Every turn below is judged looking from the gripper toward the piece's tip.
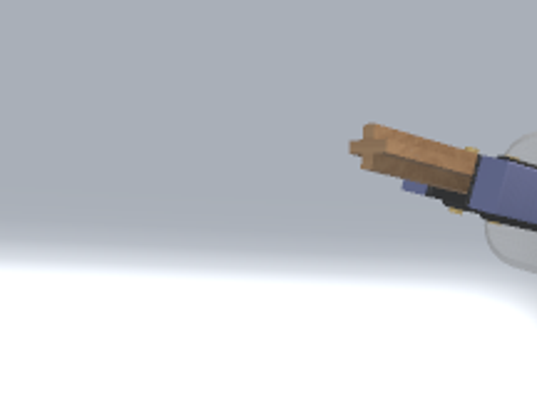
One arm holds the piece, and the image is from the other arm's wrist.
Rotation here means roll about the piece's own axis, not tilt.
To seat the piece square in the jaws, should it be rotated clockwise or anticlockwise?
Anticlockwise
